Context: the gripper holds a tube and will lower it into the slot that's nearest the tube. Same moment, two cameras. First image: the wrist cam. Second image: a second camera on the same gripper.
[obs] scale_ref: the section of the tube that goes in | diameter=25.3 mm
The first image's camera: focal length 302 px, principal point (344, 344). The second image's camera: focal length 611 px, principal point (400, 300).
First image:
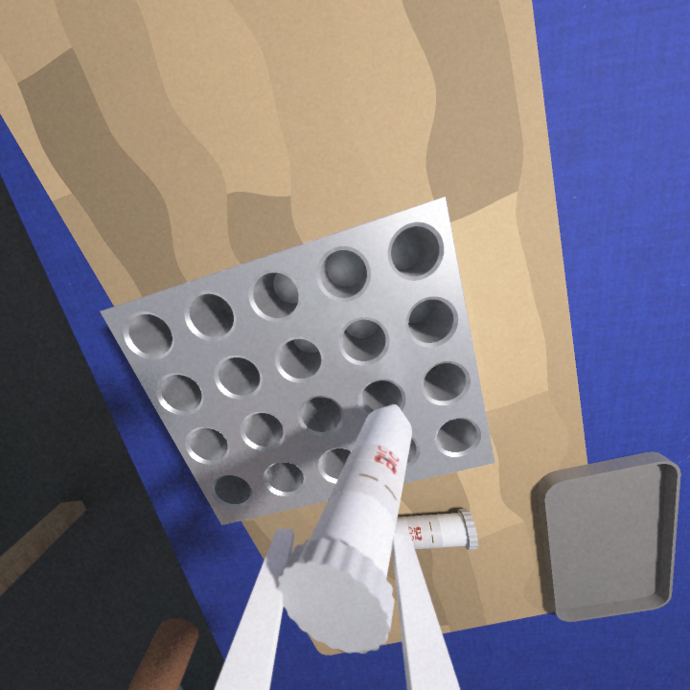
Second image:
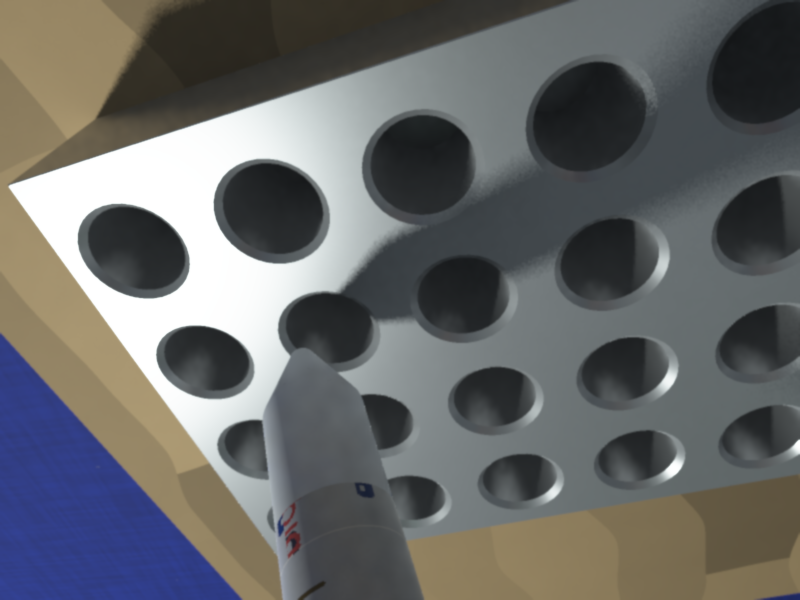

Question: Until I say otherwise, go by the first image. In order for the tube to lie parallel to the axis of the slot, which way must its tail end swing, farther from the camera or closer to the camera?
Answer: farther

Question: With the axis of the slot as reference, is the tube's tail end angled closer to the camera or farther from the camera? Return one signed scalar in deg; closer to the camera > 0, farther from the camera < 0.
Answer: +5

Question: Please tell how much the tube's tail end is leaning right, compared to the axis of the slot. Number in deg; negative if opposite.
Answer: -16

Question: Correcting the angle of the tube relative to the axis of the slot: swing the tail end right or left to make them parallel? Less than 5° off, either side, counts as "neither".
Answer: right

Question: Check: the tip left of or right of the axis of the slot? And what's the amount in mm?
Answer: 6 mm right

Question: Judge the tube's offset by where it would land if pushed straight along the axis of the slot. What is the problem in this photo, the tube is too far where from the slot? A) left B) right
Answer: B
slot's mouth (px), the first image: (381, 400)
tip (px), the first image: (394, 409)
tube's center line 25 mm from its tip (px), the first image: (386, 432)
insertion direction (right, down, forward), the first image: [0.02, -0.32, 0.95]
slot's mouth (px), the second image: (329, 333)
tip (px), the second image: (301, 356)
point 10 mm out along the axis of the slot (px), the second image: (324, 355)
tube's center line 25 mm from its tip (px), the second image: (315, 420)
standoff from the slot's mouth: 10 mm
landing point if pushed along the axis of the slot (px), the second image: (307, 333)
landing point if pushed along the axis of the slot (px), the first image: (392, 400)
